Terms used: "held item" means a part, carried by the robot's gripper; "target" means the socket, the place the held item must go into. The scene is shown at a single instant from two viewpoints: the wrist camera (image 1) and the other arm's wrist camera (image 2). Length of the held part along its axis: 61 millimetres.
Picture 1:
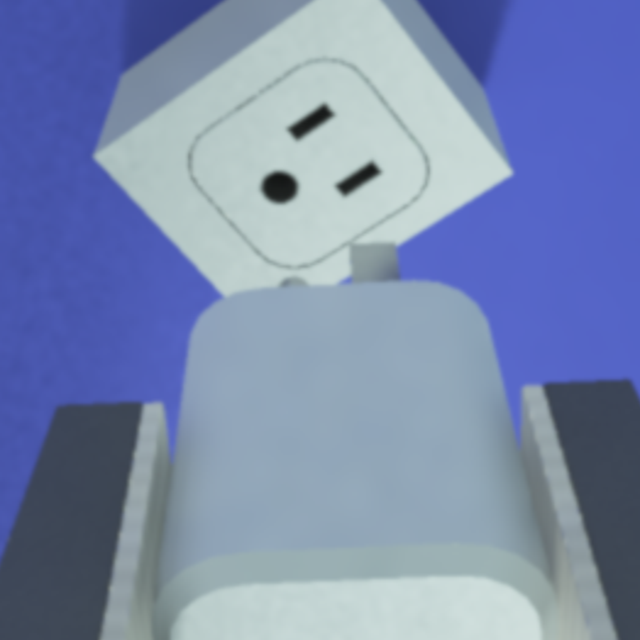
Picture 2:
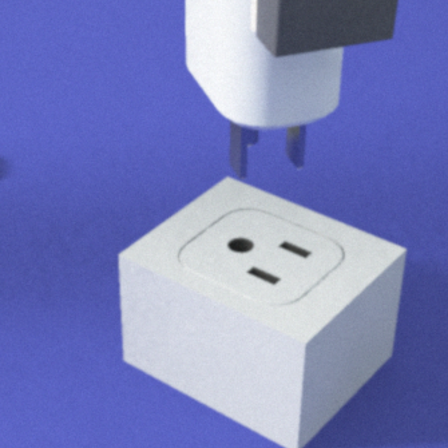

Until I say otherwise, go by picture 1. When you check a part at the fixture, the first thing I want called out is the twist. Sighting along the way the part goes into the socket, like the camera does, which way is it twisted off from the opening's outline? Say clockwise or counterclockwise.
clockwise
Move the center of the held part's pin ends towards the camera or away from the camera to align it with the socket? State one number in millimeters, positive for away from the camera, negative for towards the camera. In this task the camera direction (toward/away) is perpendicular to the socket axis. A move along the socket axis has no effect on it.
-3.3
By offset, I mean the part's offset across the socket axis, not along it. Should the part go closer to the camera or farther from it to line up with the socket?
Closer
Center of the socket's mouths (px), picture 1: (308, 168)
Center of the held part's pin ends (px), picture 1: (336, 286)
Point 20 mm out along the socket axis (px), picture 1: (310, 232)
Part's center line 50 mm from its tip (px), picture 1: (350, 566)
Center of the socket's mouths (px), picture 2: (261, 254)
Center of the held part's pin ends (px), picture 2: (257, 155)
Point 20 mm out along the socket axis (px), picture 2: (264, 181)
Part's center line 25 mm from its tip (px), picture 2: (261, 47)
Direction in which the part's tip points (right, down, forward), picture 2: [0.01, 0.80, 0.60]
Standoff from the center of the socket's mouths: 29.3 mm
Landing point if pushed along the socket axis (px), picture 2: (253, 265)
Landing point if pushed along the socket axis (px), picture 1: (330, 185)
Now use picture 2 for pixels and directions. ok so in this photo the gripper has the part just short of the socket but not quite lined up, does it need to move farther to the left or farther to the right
farther to the right
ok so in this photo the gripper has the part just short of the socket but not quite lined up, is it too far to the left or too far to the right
too far to the left
